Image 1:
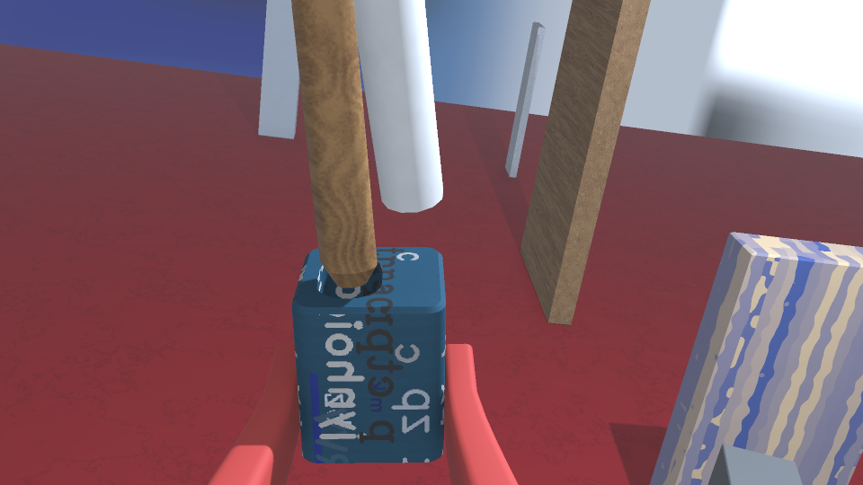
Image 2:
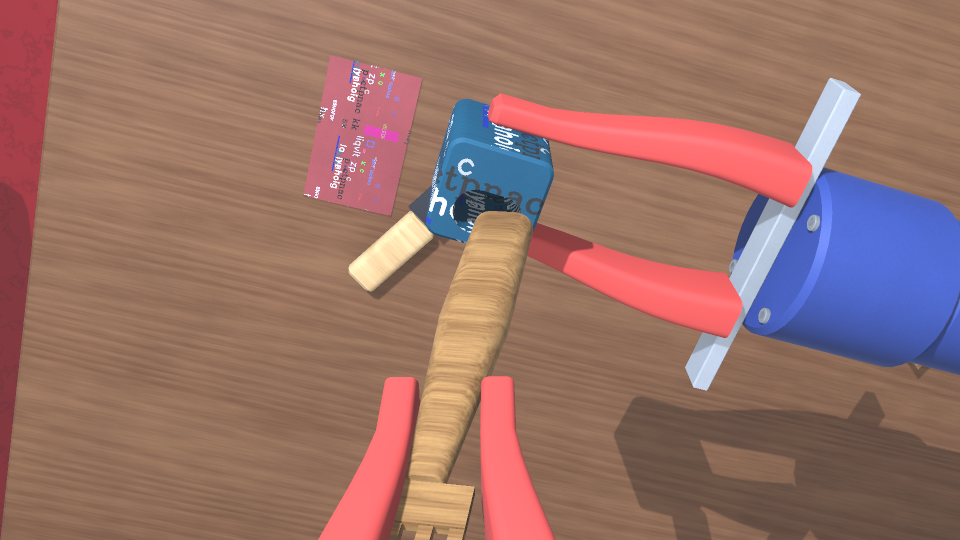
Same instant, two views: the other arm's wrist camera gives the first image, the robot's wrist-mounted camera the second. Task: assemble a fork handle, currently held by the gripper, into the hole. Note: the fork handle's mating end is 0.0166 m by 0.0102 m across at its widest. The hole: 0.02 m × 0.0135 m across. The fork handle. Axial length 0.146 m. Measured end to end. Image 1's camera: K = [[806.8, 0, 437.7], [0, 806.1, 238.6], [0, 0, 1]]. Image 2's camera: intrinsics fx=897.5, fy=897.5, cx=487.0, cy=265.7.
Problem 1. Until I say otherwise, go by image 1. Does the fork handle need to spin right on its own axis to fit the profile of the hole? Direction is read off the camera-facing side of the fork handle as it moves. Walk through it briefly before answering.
Across its leading end, its midline runs from (335, 282) to (364, 277)
Matched to the hole, that would run from (334, 281) to (364, 279)
So it's rolled about 18° right
Answer: No
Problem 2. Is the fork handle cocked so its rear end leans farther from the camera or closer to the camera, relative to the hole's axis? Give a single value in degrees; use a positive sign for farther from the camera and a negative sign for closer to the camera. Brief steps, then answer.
If it were straight, the fork handle would be seen about 63° from end-on
It's seen about 71° from end-on
Its rear end leans 71 - 63 = 8° farther from the camera, so its leading end points closer to the camera
Answer: 8
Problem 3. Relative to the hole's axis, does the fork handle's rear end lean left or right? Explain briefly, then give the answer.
Leading end at (349, 280)
50 mm back along its center line: (324, 27)
If it were straight, that would be at (340, 30)
The difference has a component of 16.1 px left
At about 5.5 px/mm, that's 16.1 / 5.5 = 2.9 mm
Its rear end leans asin(2.9 / 50) = 3° that way, so its leading end points right
Answer: Left
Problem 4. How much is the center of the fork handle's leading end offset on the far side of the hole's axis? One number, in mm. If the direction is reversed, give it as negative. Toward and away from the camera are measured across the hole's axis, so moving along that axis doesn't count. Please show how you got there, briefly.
Image 1: leading end at (349, 280), hole at (350, 276)
Image 2: leading end at (505, 221), hole at (487, 215)
Let g be the gap along the axis, d the offset away from image 1's camera, and s the offset to the right in image 1
s ≈ -0.1 mm
In image 1 it looks -0.7 mm out along the axis: 0.9 g + 0.44 d = -0.7
In image 2 it looks 5.2 mm across the axis (right is positive): -0.98 d + 0.2 s = 5.2
Solving: g = 1.8 mm, d = -5.3 mm
Answer: -5.3
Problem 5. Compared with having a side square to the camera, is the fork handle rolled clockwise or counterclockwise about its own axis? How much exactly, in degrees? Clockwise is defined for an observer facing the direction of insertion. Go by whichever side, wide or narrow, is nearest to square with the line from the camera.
11 deg counterclockwise
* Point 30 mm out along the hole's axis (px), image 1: (345, 139)
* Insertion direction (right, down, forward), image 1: [-0.01, 0.92, 0.40]
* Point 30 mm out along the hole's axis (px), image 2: (486, 263)
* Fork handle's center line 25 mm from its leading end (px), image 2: (492, 263)
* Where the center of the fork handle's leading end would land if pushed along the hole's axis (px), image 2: (505, 219)
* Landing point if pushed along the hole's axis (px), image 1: (350, 288)
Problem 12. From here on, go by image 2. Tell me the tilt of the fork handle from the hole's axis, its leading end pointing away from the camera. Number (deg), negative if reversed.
-1
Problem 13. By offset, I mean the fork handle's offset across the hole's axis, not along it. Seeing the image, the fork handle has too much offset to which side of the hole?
The right
